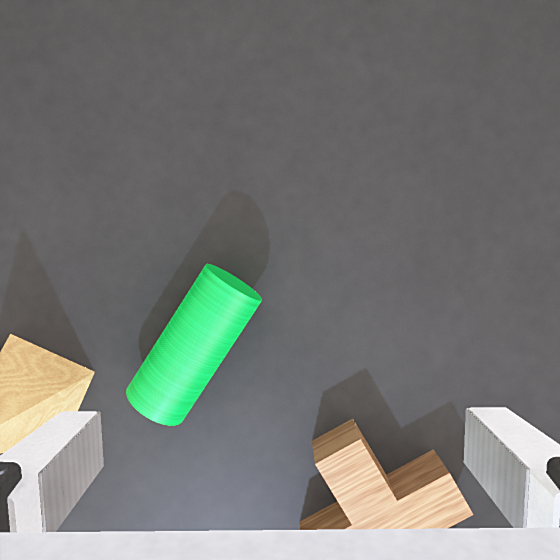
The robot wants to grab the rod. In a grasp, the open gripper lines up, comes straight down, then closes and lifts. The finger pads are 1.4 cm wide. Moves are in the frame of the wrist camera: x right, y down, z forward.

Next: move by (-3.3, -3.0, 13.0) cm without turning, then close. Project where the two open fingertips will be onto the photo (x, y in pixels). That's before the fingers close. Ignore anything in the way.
(135, 296) and (302, 294)

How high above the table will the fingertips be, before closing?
3.5 cm

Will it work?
No.

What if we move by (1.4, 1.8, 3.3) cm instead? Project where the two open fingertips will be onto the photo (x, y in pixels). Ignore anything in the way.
(189, 459) and (467, 456)
